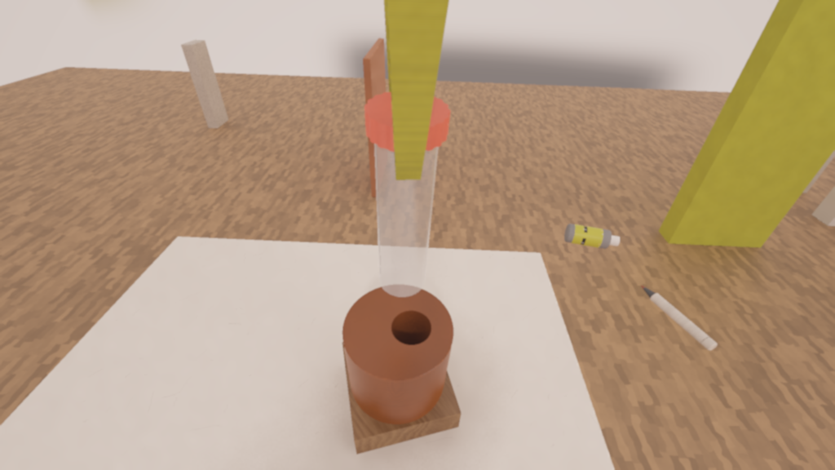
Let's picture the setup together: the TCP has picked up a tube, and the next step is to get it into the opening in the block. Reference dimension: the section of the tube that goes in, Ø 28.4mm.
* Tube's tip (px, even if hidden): [402, 279]
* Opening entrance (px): [411, 327]
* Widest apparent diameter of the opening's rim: 40 px
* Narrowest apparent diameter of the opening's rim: 34 px
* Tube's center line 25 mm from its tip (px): [403, 252]
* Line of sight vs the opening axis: 34 degrees
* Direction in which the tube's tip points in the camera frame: [-0.06, 0.71, 0.70]
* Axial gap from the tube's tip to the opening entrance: 53.5 mm
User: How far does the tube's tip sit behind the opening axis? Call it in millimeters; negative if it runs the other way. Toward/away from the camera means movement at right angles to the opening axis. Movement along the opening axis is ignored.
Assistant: -1.0
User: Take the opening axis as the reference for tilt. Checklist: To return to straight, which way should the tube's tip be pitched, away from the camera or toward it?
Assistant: The tip should be pitched 2° toward the camera.
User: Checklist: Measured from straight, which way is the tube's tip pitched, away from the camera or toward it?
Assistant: The tip is pitched 2° away from the camera.
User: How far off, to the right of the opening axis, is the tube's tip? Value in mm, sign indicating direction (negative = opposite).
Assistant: -7.5
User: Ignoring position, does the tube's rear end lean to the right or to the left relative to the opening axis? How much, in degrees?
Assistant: 0 degrees
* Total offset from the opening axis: 7.6 mm
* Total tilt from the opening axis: 2 degrees
